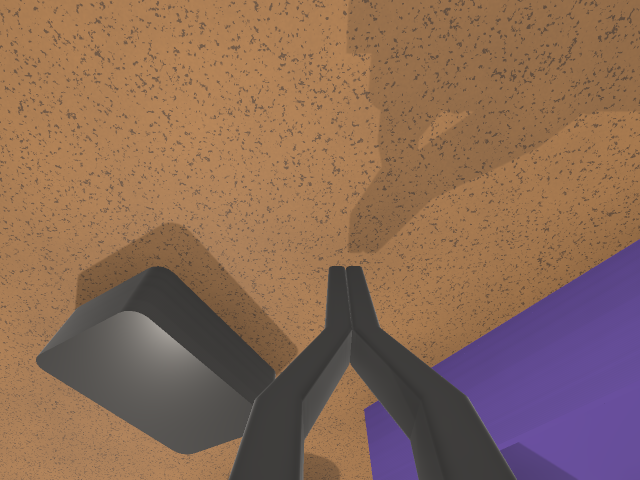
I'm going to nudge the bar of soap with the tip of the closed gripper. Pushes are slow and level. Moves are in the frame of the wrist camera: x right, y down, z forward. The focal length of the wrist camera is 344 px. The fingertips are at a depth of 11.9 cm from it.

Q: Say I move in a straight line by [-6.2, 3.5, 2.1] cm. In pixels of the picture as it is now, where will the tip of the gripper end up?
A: [190, 364]

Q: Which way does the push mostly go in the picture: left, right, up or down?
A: left

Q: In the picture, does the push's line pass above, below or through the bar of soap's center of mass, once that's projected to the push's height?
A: Through it

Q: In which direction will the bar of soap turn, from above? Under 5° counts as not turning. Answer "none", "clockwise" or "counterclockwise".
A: none
